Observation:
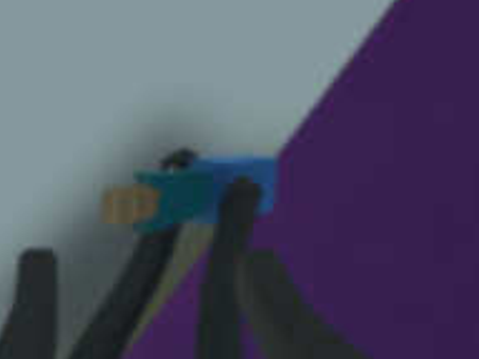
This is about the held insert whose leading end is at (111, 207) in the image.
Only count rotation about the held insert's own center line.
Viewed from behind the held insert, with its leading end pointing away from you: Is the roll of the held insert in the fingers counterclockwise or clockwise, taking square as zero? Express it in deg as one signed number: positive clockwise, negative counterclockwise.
16
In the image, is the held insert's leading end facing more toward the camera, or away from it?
toward
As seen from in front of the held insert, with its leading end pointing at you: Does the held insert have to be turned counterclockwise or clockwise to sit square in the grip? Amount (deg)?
16 deg clockwise
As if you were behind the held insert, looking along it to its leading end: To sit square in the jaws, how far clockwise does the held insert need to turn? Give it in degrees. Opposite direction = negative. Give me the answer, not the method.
-16
